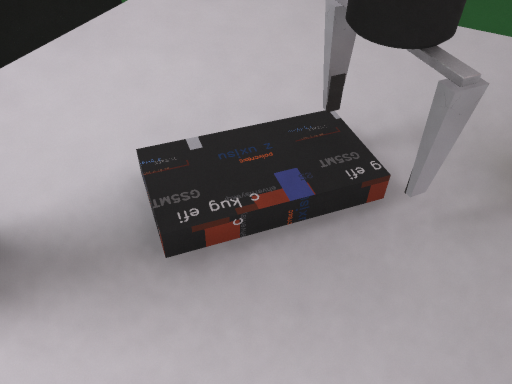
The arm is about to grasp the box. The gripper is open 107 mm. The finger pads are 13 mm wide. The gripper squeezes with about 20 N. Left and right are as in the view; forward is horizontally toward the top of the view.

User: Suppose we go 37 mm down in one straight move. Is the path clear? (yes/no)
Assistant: no
